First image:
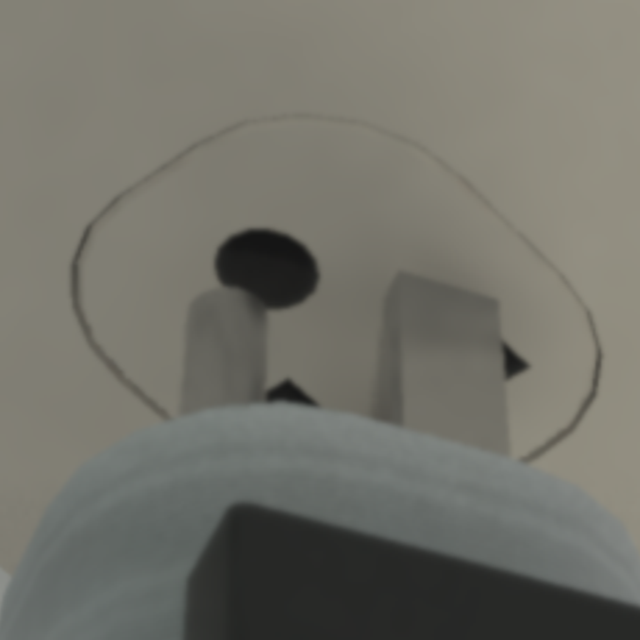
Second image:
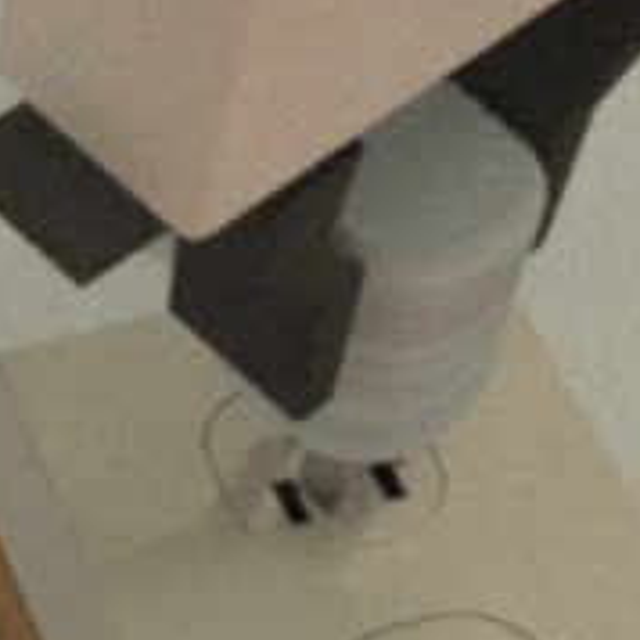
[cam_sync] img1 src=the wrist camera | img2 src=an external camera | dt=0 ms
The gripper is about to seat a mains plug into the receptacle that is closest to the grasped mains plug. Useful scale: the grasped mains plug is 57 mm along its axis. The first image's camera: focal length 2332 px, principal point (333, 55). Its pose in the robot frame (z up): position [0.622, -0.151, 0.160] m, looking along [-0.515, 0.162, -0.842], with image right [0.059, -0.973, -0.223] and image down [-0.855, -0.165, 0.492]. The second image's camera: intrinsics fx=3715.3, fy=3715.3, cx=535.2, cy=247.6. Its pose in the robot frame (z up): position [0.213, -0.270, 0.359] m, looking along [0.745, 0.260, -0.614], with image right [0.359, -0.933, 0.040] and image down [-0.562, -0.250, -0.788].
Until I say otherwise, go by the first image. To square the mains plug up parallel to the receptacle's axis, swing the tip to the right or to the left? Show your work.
Tip at (320, 337)
10 mm back along its center line: (320, 466)
If it were straight, that would be at (294, 458)
The difference has a component of 26.7 px to the right
At about 17.97 px/mm, that's 26.7 / 17.97 = 1.5 mm
Its back end leans asin(1.5 / 10) = 9° that way, so its tip points to the left
Answer: Right
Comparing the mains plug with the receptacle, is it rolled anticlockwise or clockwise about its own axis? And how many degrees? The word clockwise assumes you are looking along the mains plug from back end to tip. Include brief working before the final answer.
Across its tip, its midline runs from (190, 299) to (447, 373)
Matched to the receptacle, that would run from (223, 263) to (412, 406)
So it's rolled about 25° anticlockwise
Answer: Anticlockwise, 25°
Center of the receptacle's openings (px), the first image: (333, 330)
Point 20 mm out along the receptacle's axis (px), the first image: (279, 585)
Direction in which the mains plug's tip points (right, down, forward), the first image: [0.00, -0.63, 0.78]
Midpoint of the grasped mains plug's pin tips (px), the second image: (322, 448)
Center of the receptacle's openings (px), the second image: (324, 460)
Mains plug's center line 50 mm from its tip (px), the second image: (393, 194)
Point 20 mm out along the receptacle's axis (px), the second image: (332, 350)
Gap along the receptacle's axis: 1.4 mm
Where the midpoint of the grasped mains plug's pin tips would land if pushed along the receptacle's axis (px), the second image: (322, 455)
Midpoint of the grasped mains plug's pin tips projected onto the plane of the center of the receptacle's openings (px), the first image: (324, 321)
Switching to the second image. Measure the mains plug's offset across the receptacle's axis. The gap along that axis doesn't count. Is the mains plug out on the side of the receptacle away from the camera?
Yes
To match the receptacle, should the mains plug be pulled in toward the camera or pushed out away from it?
Pulled in
